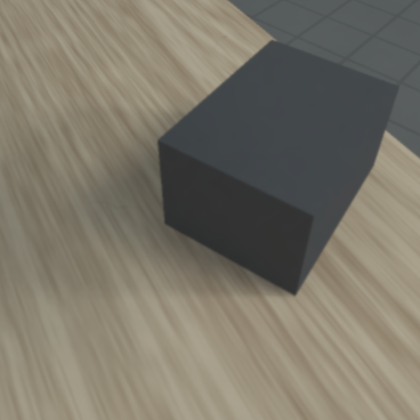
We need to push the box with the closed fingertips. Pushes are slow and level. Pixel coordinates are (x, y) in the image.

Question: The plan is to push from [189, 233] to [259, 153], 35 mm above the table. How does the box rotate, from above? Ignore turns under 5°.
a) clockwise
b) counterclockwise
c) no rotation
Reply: c
